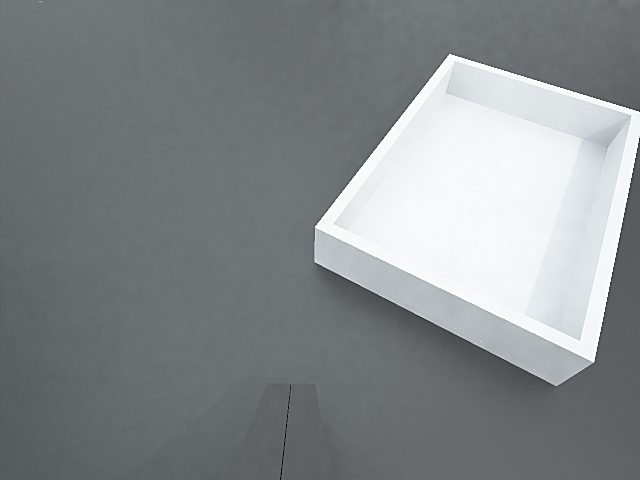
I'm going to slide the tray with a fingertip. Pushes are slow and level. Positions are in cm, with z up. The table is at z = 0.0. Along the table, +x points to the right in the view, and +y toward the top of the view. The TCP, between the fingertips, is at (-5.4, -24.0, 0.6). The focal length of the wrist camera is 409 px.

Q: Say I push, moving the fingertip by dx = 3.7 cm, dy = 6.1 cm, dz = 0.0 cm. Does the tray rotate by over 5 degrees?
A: Yes
